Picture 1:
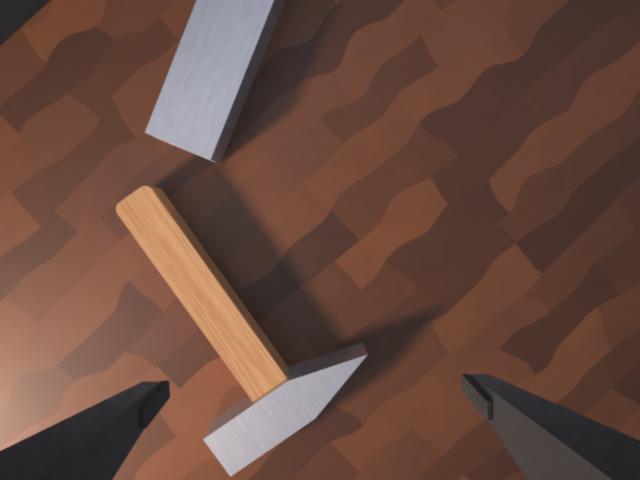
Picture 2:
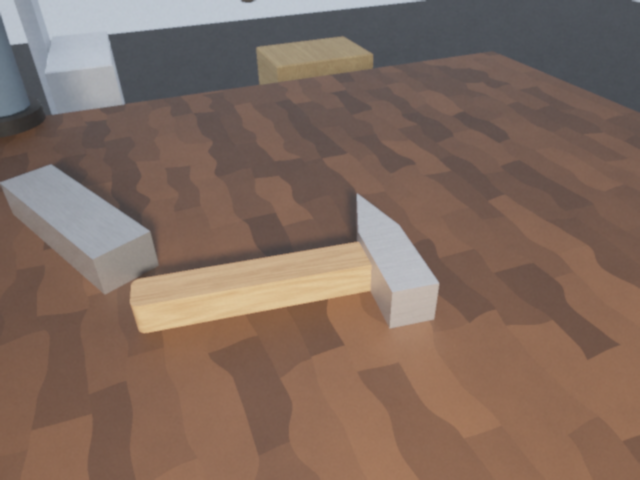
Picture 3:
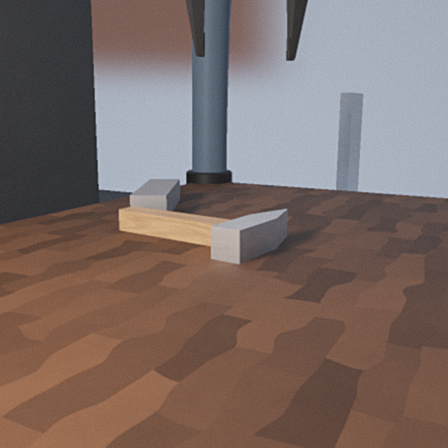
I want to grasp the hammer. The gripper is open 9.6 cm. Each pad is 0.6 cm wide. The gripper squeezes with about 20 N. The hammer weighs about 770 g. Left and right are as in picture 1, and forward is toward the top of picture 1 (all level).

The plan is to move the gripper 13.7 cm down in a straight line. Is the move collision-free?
Yes
